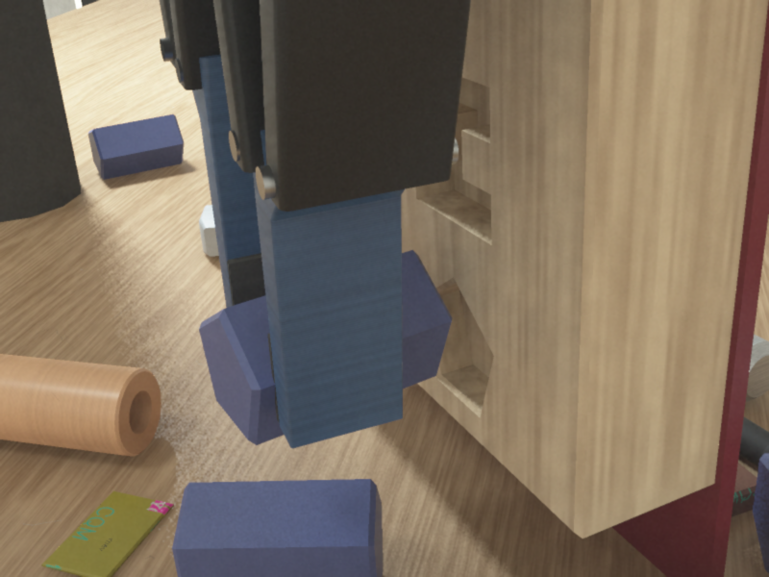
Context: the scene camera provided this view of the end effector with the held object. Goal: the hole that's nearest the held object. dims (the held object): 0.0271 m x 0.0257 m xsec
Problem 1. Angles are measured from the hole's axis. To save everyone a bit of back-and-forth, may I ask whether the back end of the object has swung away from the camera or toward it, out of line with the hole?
Toward
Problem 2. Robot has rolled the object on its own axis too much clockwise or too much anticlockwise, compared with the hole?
clockwise
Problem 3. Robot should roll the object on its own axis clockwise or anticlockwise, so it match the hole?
anticlockwise
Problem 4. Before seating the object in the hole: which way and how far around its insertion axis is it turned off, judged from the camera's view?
clockwise 4°
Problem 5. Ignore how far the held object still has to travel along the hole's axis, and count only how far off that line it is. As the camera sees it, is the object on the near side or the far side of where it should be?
the near side
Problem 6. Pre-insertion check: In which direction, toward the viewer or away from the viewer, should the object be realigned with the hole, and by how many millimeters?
Away from the viewer, 7 mm
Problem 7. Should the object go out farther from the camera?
Yes
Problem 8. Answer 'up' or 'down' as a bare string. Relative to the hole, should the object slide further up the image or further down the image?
down
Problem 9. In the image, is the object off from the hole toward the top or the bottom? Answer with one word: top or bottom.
top
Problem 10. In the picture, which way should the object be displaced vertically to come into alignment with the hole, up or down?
Down
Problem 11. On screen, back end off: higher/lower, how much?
Lower, 3°
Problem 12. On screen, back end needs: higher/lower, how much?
Higher, 3°
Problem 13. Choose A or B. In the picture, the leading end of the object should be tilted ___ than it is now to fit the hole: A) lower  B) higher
A
